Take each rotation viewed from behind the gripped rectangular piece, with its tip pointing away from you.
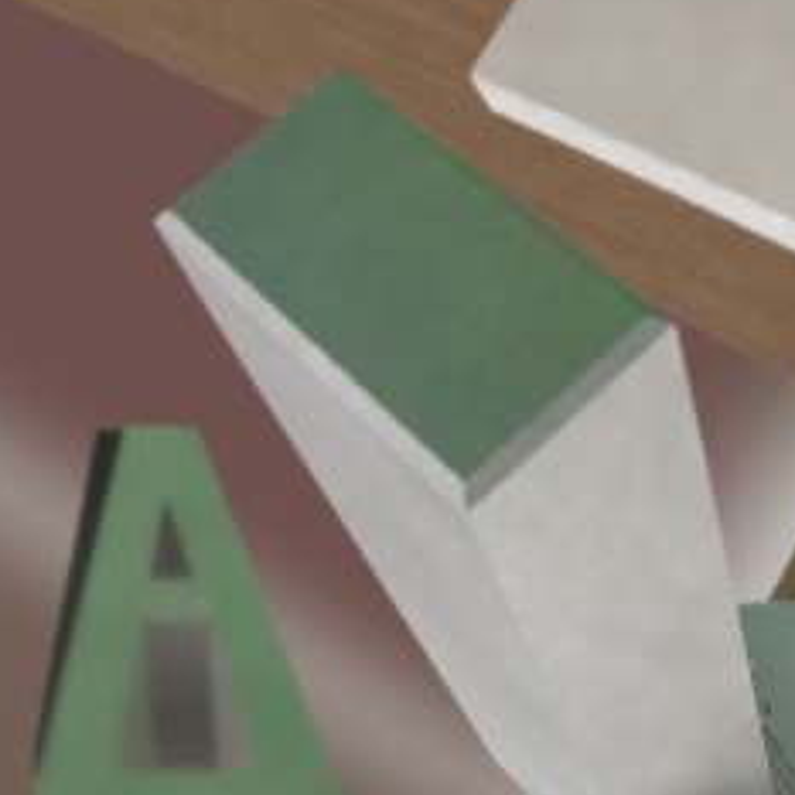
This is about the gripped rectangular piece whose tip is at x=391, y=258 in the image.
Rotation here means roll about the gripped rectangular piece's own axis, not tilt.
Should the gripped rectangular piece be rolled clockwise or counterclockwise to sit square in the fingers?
Counterclockwise

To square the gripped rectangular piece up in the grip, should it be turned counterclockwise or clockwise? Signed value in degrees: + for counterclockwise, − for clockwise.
14
